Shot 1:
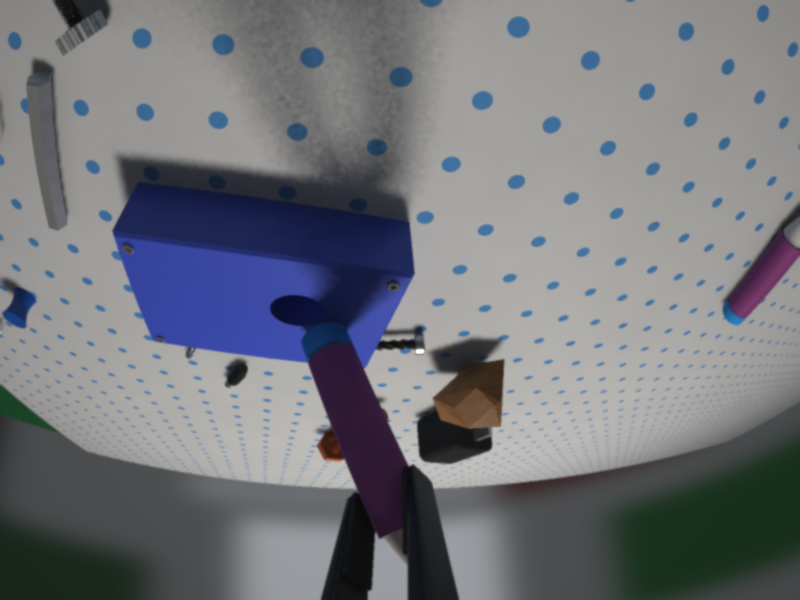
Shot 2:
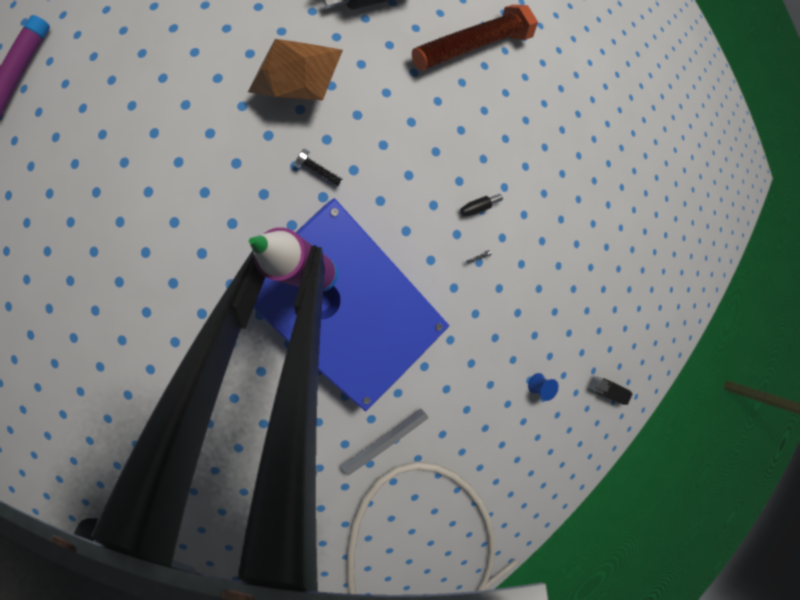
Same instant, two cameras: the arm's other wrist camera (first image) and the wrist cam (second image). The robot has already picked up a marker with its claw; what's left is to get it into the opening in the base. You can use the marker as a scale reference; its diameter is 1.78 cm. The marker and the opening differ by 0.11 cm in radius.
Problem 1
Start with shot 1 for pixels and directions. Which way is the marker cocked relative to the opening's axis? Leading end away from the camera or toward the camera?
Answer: away
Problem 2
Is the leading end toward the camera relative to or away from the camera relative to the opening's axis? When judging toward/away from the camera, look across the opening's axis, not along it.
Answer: away
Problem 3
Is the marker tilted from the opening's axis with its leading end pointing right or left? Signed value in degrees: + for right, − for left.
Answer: -20
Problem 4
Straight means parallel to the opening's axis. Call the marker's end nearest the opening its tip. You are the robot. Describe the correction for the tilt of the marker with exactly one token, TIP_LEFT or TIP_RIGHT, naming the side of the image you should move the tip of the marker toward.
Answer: TIP_RIGHT
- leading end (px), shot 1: [323, 335]
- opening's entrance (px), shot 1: [297, 311]
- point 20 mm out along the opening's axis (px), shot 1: [292, 362]
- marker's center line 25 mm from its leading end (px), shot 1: [346, 393]
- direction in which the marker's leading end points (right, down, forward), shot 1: [-0.41, -0.72, 0.56]
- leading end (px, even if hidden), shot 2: [321, 274]
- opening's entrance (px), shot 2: [321, 300]
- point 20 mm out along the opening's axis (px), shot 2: [327, 306]
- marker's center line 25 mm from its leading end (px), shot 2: [310, 269]
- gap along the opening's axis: 3.0 mm
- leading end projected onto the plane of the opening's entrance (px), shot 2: [320, 273]
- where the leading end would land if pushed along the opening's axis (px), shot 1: [323, 328]
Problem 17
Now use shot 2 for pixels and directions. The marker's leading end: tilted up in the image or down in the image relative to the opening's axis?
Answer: down
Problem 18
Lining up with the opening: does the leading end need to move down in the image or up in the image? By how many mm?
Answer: 14.1 mm down
